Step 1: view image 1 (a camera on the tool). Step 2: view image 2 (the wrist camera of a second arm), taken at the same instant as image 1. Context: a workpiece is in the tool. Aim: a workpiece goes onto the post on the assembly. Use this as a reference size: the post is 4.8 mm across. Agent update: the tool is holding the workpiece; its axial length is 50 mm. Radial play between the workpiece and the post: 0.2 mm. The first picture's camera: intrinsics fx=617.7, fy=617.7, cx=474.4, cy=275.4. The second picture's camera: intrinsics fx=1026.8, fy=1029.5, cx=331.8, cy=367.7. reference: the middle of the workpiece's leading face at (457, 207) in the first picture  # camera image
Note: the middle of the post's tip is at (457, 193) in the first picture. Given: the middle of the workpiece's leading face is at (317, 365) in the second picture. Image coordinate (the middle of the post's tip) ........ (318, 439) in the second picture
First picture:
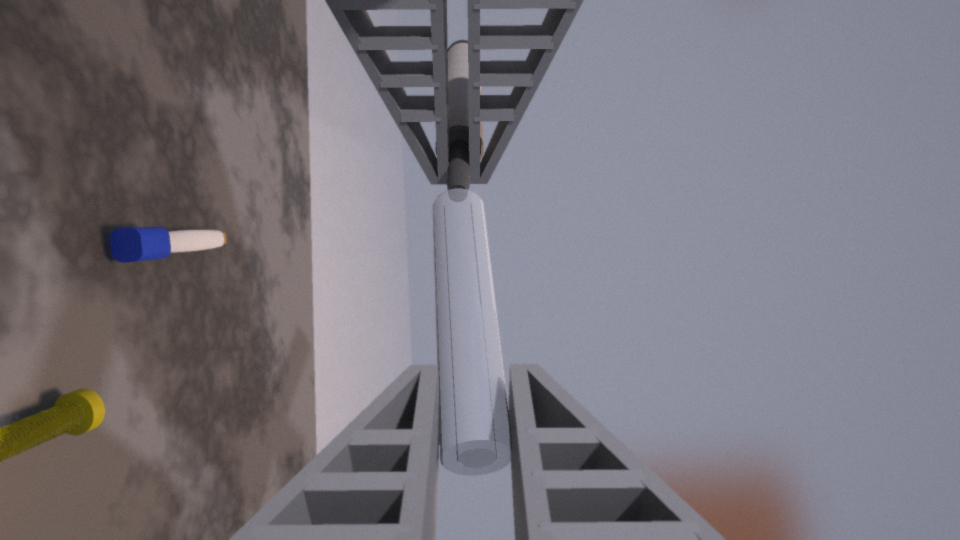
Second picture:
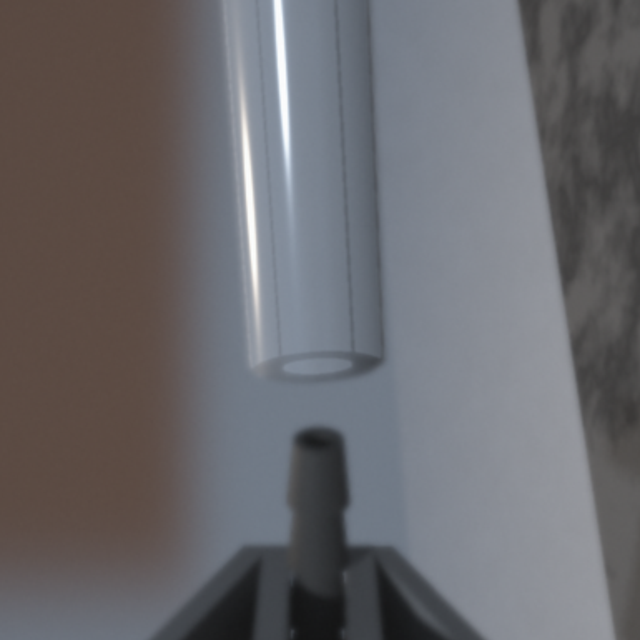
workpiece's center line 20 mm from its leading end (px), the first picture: (464, 287)
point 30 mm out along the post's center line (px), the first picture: (454, 281)
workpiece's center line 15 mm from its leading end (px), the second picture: (304, 143)
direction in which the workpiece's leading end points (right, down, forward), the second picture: [0.05, 0.97, 0.23]
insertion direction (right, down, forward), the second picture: [-0.01, 0.90, 0.43]
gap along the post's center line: 6 mm
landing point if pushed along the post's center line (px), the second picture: (317, 439)
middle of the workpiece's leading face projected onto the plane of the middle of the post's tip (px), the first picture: (458, 193)

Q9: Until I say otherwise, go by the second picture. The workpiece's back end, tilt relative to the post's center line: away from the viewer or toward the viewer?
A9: away

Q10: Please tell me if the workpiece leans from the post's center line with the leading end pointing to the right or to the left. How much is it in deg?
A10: right, 3 deg

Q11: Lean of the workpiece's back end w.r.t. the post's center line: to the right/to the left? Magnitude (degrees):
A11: left, 3 deg

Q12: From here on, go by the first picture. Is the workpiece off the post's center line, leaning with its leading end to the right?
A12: no

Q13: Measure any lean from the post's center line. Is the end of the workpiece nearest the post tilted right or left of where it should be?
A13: left
